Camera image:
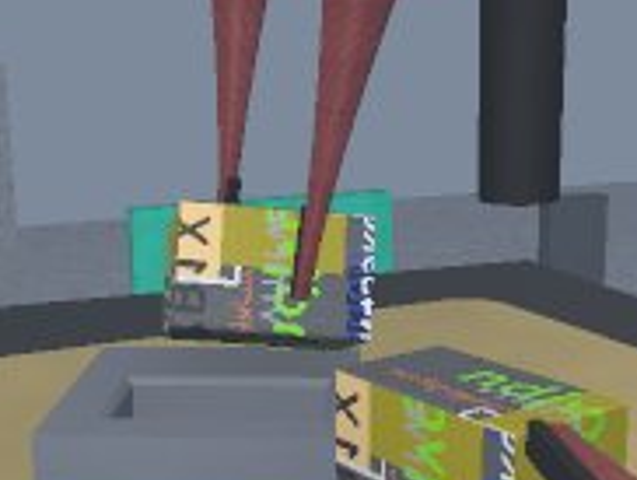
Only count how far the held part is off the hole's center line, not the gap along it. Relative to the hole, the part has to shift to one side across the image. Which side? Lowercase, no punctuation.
left
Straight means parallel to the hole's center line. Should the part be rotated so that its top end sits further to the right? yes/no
no
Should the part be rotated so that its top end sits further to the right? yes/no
no
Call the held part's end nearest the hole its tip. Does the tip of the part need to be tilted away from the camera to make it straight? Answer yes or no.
yes
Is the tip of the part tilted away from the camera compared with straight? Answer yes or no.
no
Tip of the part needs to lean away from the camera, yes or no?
Yes
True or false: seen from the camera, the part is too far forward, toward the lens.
False
